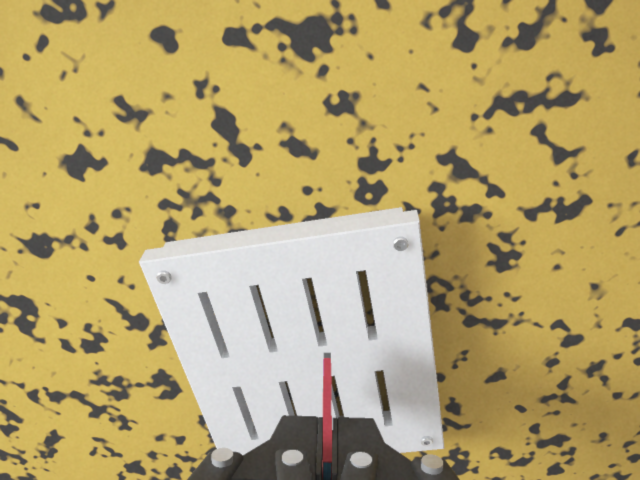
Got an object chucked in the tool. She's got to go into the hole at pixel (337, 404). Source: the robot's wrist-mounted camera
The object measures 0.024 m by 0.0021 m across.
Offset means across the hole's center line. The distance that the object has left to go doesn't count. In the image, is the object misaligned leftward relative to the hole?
Yes
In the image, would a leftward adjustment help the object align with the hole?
No
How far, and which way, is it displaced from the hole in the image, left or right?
3.3 mm left
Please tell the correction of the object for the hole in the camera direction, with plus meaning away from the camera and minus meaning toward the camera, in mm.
+20.0 mm
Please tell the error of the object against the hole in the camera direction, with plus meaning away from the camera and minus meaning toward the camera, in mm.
-20.0 mm
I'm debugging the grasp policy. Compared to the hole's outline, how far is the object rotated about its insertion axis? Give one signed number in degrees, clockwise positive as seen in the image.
11°
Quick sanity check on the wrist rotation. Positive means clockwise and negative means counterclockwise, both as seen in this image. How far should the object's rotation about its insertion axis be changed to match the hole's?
-11°
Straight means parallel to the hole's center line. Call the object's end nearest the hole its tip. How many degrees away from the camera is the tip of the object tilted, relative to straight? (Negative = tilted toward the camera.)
-7°
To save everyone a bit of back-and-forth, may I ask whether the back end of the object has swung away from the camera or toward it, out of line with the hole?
Away
